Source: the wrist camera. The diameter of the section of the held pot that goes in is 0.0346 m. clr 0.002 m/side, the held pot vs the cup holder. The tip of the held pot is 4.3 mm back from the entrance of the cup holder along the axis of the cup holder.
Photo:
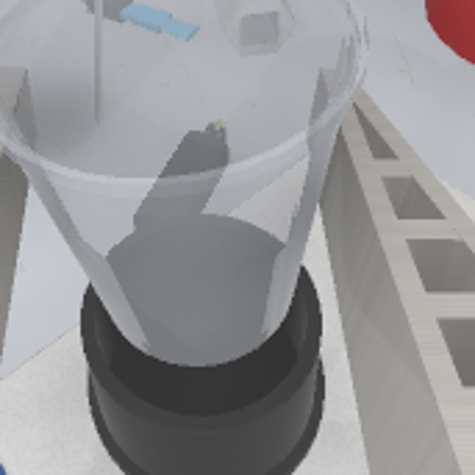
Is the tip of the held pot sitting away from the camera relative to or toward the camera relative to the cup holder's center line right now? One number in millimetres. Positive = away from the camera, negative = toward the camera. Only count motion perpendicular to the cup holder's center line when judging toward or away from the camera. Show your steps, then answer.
Lower end at [197, 275], cup holder at [198, 307]
Gap along the axis ≈ 4.3 mm
Pushed straight in, it lands at [198, 288]
Its miss has a component of 19.0 px away from the camera
Scale that way ≈ 4.82 px/mm
Offset = 19.0 / 4.82 = 3.9 mm
Final answer: 3.9
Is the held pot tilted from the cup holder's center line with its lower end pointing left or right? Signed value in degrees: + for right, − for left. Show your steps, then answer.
Lower end at [197, 275]
50 mm back along its center line: [167, 65]
If it were straight, that would be at [181, 65]
The difference has a component of 13.2 px left
At about 7.19 px/mm, that's 13.2 / 7.19 = 1.8 mm
Its top leans asin(1.8 / 50) = 2° that way, so its lower end points right
Final answer: 2
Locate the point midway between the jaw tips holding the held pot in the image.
[172, 102]
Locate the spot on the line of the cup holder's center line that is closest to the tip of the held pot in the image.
[197, 294]
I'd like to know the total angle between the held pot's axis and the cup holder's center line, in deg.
2 degrees
